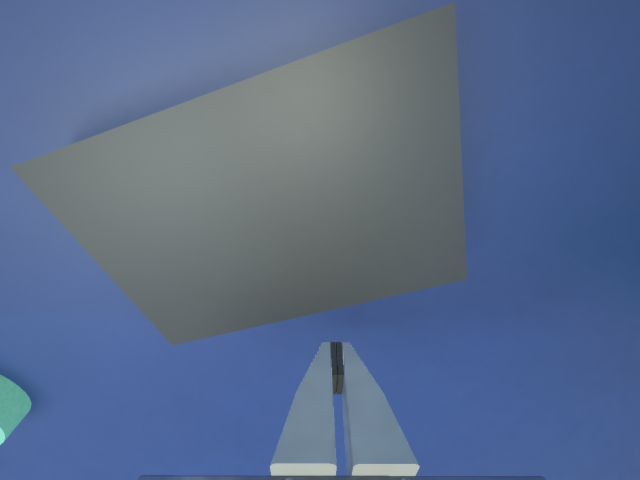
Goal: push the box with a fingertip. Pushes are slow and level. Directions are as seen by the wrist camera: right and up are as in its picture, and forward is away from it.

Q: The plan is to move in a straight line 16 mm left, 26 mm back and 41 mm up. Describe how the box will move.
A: It slides along with almost no turn.

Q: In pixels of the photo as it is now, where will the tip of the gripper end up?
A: (299, 272)

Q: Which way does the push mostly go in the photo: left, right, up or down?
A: up

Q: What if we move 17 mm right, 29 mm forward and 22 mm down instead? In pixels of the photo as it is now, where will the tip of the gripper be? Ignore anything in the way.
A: (361, 369)
